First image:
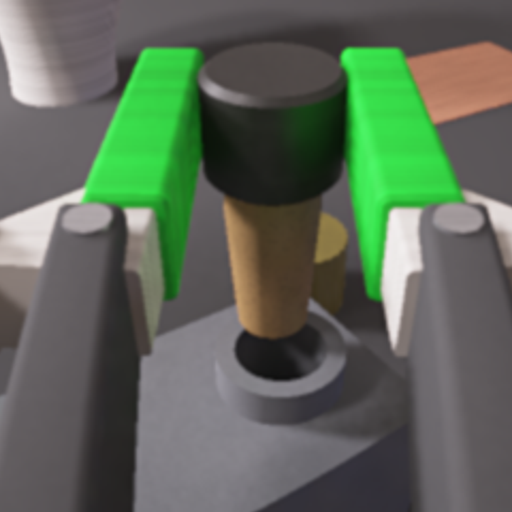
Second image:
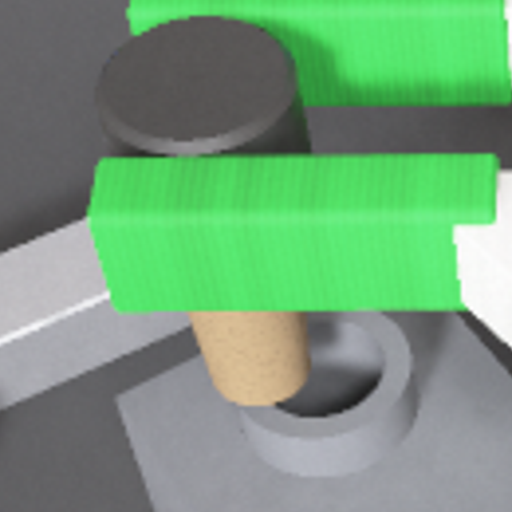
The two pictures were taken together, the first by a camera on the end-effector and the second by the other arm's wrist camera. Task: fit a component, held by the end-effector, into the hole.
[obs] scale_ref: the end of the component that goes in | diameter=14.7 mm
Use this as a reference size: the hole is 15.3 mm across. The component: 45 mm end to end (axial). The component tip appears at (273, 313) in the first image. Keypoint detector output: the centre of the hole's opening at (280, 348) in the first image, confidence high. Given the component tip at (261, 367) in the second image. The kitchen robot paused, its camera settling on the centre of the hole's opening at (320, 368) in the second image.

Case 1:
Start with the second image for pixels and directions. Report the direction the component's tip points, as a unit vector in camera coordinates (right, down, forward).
[0.01, 0.59, 0.81]
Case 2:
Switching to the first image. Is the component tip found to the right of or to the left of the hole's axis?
left
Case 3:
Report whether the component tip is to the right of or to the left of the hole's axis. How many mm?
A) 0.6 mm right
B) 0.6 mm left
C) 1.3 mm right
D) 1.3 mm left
D
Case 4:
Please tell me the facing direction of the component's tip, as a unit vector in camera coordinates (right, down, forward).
[0.00, 0.89, 0.45]
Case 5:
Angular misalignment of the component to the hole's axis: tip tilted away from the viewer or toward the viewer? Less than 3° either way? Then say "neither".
neither
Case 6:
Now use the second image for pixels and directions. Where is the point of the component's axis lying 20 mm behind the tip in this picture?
(234, 249)
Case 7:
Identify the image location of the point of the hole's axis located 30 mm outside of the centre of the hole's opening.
(278, 184)
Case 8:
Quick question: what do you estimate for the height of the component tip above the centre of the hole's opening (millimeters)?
1.8 mm
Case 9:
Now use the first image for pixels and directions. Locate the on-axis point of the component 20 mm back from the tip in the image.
(273, 218)
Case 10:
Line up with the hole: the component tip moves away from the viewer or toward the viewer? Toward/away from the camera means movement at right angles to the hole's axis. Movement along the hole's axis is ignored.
toward
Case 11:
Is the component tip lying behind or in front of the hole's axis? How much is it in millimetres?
behind, 6.7 mm
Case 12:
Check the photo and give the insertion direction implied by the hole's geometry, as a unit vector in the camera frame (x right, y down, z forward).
[-0.01, 0.90, 0.43]
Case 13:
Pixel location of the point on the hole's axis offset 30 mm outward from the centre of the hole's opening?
(283, 194)
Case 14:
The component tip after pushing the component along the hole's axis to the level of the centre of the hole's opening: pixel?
(273, 321)
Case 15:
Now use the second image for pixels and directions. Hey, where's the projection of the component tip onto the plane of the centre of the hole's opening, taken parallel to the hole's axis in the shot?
(263, 377)
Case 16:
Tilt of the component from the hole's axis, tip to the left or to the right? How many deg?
left, 1.3°
